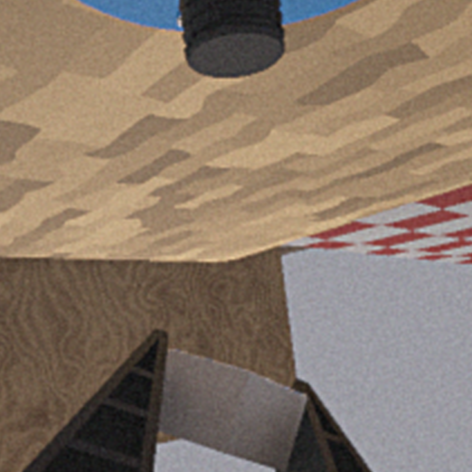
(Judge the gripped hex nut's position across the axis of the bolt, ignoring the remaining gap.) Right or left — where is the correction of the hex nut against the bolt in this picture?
Right
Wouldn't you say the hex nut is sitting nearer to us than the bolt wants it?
No
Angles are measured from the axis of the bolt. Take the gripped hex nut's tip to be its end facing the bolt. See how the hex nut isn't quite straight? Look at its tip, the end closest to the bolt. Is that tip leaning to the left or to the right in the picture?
Right
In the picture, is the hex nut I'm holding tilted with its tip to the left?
No
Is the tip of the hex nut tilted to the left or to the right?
The tip is tilted to the right.
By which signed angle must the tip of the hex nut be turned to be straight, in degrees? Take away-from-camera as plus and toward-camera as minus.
-6.3°
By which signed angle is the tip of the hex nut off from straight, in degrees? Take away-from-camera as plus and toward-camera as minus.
+6.3°
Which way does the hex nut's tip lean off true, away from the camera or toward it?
Away
